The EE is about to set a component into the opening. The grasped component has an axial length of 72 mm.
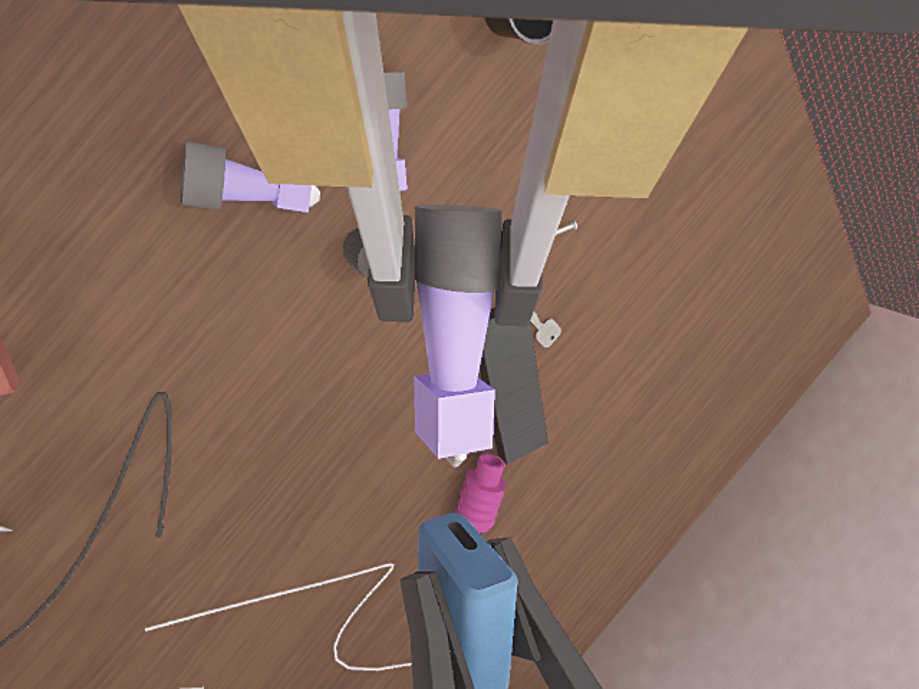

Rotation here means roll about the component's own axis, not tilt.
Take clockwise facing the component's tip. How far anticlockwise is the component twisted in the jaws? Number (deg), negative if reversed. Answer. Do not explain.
-24
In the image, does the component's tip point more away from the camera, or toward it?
Away
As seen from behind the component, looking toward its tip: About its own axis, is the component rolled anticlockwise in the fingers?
Yes
